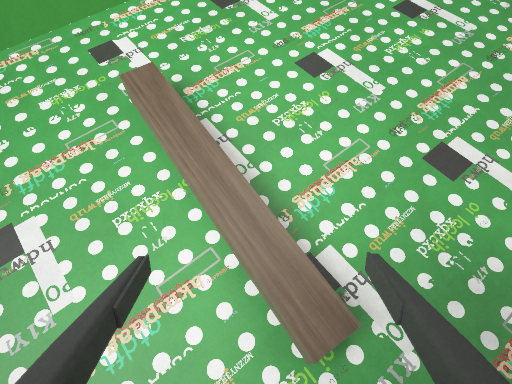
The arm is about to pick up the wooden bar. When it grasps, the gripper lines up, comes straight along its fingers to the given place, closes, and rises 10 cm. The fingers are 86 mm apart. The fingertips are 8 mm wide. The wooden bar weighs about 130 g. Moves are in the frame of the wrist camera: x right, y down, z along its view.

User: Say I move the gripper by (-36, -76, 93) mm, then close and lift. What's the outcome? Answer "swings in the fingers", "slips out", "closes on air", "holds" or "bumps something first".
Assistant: closes on air

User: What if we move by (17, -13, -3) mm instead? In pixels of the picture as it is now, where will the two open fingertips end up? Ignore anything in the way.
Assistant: (192, 232) and (413, 230)

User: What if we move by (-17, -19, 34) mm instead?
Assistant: (139, 211) and (308, 208)

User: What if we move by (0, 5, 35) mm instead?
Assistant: (173, 257) and (341, 255)

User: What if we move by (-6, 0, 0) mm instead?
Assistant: (135, 263) and (350, 260)

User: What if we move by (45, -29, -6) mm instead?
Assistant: (261, 191) and (488, 188)

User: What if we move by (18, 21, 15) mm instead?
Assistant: (202, 302) and (394, 300)

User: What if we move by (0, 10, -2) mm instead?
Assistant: (148, 289) and (367, 286)
